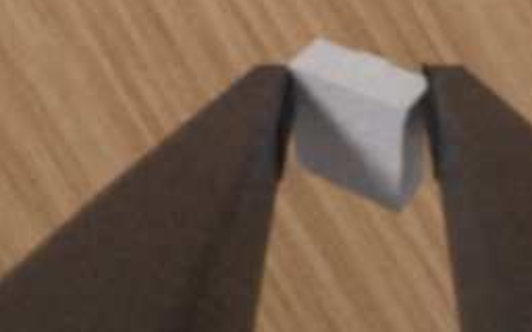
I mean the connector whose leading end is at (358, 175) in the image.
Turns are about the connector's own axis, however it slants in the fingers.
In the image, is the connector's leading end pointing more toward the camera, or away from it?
Away
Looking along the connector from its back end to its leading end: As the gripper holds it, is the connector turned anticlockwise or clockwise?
Clockwise
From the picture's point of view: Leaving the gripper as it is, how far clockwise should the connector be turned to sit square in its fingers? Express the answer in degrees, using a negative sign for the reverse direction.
-31
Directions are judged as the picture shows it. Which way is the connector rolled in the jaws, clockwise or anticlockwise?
Clockwise
